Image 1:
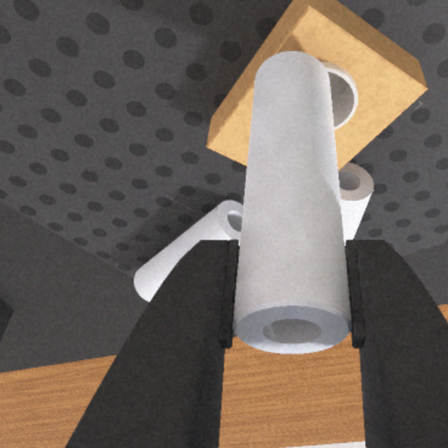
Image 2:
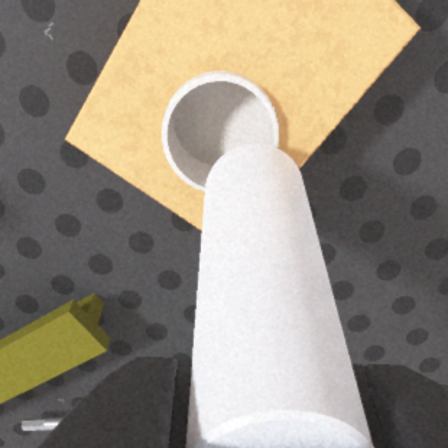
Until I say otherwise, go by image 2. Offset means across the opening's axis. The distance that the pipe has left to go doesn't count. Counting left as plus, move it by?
8.1 mm
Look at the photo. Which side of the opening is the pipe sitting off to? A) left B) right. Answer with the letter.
B
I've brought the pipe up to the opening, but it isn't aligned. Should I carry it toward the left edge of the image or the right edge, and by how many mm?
The left edge, 8.1 mm
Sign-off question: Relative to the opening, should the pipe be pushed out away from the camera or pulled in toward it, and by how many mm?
In toward the camera, 12.3 mm
